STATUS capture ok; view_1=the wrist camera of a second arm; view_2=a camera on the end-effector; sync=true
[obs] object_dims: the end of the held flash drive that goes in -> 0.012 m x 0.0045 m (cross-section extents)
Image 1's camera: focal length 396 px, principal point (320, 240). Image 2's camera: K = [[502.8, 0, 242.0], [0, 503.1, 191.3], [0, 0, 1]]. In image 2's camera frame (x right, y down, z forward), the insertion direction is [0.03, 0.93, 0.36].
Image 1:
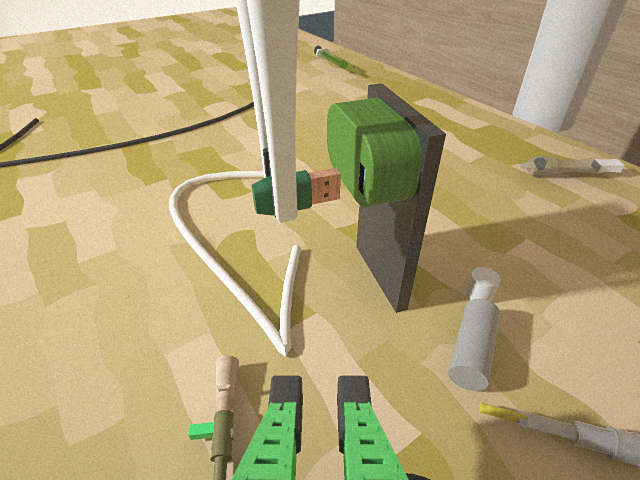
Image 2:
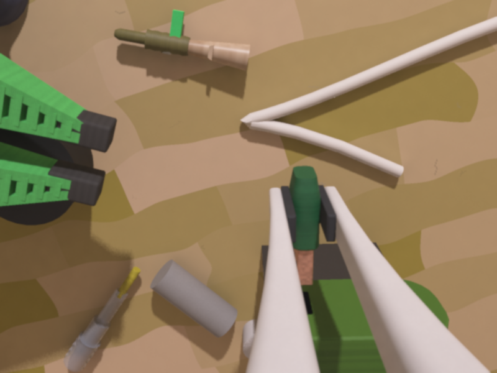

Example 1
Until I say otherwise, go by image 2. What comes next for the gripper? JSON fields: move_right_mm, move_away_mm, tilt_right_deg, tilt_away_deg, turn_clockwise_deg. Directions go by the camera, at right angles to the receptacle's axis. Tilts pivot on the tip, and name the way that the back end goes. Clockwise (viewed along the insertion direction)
{"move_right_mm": 0.0, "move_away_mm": 0.0, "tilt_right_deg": 0, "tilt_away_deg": 0, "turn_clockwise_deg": 0}
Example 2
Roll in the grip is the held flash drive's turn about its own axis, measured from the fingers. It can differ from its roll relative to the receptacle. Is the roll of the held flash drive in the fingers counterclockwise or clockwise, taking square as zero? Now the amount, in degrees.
0°
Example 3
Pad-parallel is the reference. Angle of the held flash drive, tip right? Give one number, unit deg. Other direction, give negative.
0
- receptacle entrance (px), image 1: (361, 179)
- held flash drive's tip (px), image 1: (338, 183)
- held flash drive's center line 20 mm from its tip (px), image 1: (288, 193)
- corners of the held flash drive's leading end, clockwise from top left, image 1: (336, 167), (340, 173), (340, 199), (336, 193)
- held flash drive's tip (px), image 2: (302, 275)
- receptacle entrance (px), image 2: (302, 302)
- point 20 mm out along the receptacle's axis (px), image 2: (303, 245)
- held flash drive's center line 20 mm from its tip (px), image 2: (303, 215)
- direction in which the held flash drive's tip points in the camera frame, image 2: [0.03, 0.93, 0.36]
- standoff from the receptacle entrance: 9.9 mm
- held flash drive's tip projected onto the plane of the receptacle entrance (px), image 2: (302, 302)
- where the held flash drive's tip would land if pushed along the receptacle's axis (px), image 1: (361, 179)
